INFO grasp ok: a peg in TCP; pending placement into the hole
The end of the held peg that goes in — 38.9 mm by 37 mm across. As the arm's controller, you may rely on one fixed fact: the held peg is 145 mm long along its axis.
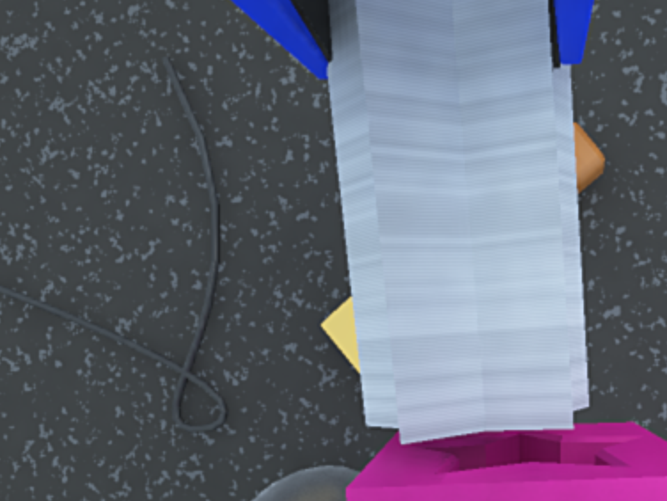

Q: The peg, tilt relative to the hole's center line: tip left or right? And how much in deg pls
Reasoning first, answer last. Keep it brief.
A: Tip at [482, 420]
50 mm back along its center line: [455, 96]
If it were straight, that would be at [471, 97]
The difference has a component of 16.0 px left
At about 6.56 px/mm, that's 16.0 / 6.56 = 2.4 mm
Its tail end leans asin(2.4 / 50) = 3° that way, so its tip points right
So: right, 3°
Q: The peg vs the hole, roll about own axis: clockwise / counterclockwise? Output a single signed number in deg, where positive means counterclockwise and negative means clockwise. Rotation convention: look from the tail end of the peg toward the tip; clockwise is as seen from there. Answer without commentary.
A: +3
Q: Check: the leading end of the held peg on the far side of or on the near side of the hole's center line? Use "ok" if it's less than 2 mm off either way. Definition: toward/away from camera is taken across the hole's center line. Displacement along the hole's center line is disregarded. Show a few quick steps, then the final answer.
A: Tip at [482, 420], hole at [526, 446]
Gap along the axis ≈ 4.6 mm
Pushed straight in, it lands at [483, 448]
Its miss has a component of 0.0 px to the near side
Scale that way ≈ 1.06 px/mm
Offset = 0.0 / 1.06 = 0.0 mm
So: ok
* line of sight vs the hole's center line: 80°
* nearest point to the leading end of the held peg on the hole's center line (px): [525, 419]
